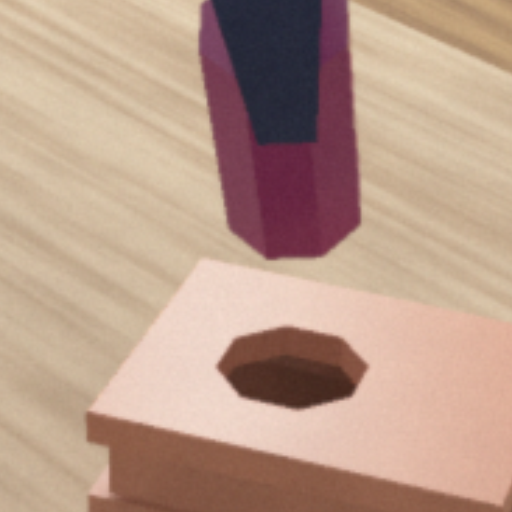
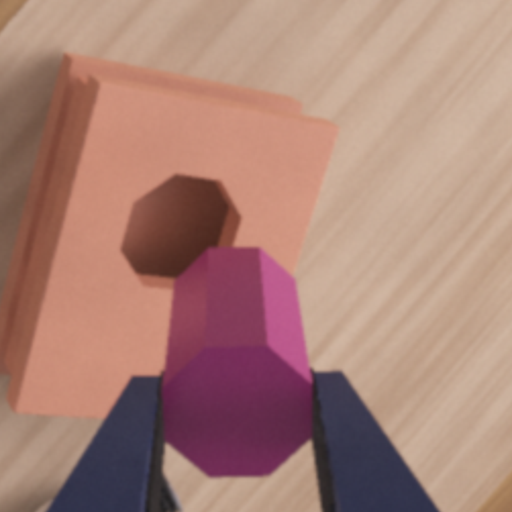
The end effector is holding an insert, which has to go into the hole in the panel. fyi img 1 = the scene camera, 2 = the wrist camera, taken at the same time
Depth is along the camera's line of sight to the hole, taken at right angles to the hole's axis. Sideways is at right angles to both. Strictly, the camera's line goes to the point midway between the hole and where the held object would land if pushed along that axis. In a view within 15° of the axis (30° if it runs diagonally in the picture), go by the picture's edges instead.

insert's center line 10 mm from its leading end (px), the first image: (290, 168)
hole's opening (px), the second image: (182, 233)
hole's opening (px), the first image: (292, 366)
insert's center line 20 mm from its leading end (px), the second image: (236, 346)
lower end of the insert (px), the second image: (235, 303)
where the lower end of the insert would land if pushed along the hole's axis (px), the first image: (286, 377)
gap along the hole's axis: 36.1 mm
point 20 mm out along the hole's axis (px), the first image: (297, 274)
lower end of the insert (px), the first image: (294, 204)
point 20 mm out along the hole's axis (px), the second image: (218, 271)
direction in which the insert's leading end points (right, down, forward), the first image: [0.05, 0.50, 0.87]
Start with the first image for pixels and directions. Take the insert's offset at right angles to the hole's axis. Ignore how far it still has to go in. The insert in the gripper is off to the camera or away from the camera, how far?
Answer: To the camera, 3.6 mm.
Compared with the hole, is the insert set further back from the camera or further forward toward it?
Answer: Further forward
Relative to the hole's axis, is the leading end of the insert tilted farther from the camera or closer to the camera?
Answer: farther
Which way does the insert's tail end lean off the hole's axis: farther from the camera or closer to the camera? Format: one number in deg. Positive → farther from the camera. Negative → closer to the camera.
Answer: -23.9
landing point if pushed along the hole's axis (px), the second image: (166, 232)
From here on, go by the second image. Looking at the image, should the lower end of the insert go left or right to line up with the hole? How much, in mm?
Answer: 2.2 mm right
